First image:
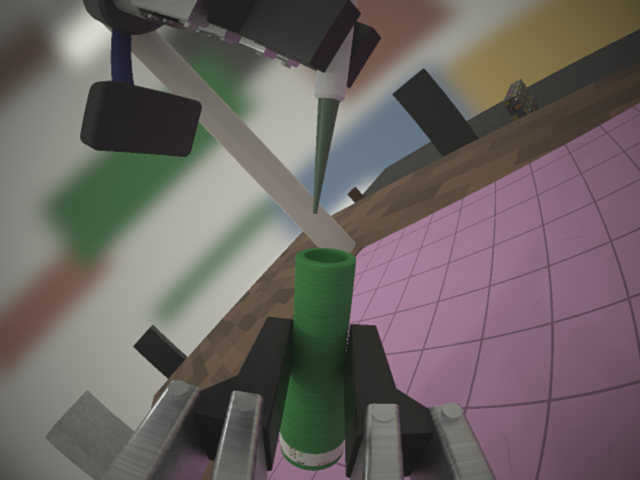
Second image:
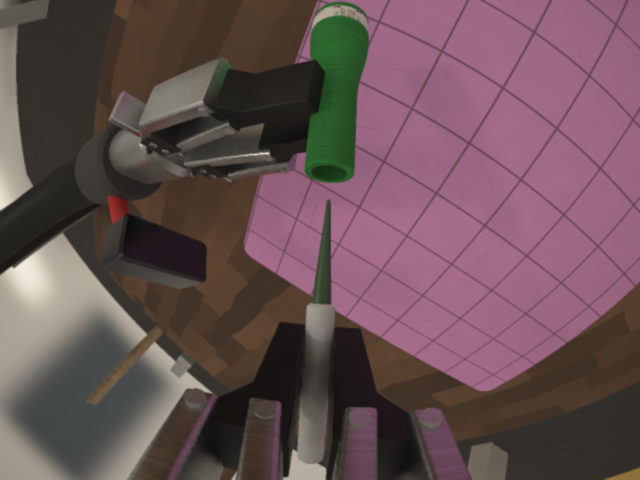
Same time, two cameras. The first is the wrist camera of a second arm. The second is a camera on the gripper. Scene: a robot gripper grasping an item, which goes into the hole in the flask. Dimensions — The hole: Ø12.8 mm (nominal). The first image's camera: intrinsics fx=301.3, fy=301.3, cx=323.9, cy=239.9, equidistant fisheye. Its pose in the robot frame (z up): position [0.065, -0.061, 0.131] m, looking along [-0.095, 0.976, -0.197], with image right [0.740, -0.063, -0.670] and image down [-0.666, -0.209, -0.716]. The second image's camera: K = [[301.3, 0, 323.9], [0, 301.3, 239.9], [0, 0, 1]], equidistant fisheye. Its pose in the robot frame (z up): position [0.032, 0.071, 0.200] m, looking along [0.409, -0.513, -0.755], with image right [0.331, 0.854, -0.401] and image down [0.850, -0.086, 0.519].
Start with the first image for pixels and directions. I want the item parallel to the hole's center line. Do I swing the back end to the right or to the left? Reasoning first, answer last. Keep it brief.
Leading end at (314, 213)
30 mm back along its center line: (327, 109)
If it were straight, that would be at (321, 108)
The difference has a component of 6.0 px to the right
At about 3.6 px/mm, that's 6.0 / 3.6 = 1.7 mm
Its back end leans asin(1.7 / 30) = 3° that way, so its leading end points to the left
So: Left
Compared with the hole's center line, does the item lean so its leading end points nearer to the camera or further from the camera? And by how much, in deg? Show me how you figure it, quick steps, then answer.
If it were straight, the item would be seen about 81° from end-on
It's seen about 79° from end-on
Its back end leans 81 - 79 = 2° nearer to the camera, so its leading end points further from the camera
So: Further, 2°
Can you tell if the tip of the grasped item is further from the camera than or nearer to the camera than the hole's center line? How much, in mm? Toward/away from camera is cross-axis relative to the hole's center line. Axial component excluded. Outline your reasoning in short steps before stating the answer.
The first image: leading end at (314, 213), hole at (326, 255)
The second image: leading end at (328, 199), hole at (329, 173)
Let g be the gap along the axis, d the offset away from the first image's camera, and s the offset to the right in the first image
s ≈ -4.0 mm
In the first image it looks 11.8 mm out along the axis: 0.96 g + 0.29 d + 0.01 s = 11.8
In the second image it looks 0.6 mm across the axis (right is positive): 0.88 d + 0.48 s = 0.6
Solving: g = 11.5 mm, d = 2.9 mm
So: Further, 2.9 mm
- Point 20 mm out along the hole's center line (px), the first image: (331, 185)
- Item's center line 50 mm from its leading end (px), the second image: (317, 359)
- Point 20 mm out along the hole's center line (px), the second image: (324, 229)
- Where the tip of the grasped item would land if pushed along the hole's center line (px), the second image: (331, 167)
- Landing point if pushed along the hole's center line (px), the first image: (312, 252)
